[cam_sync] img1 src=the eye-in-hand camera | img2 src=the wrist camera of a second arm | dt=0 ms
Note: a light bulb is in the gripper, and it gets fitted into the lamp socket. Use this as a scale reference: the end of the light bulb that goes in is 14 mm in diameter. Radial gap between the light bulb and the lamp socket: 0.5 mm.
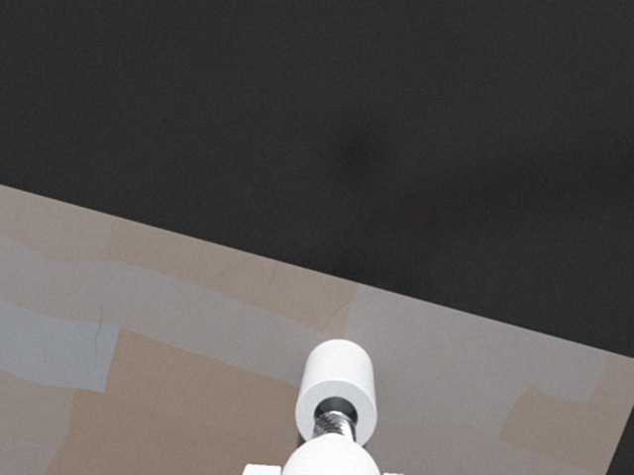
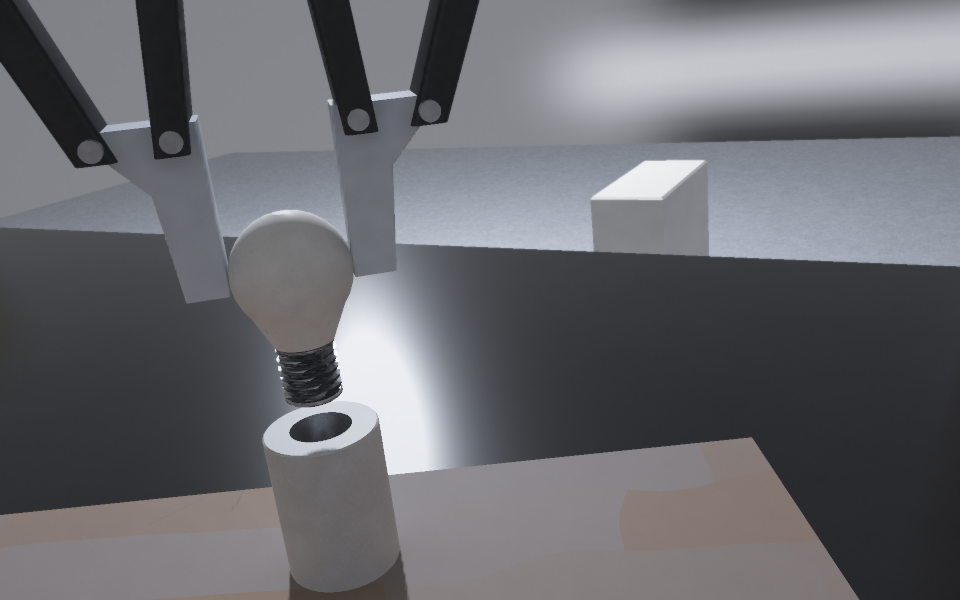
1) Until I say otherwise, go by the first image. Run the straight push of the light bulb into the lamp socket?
Yes. It's lined up and straight, so slide it straight in.
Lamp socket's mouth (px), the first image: (335, 417)
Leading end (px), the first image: (334, 430)
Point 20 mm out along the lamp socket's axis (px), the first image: (333, 450)
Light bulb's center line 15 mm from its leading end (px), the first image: (333, 457)
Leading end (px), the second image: (314, 395)
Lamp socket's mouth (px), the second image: (320, 426)
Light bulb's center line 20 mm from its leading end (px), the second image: (299, 315)
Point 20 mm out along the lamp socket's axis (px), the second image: (306, 349)
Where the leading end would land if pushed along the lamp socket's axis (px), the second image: (320, 426)
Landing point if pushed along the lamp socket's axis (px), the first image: (335, 417)
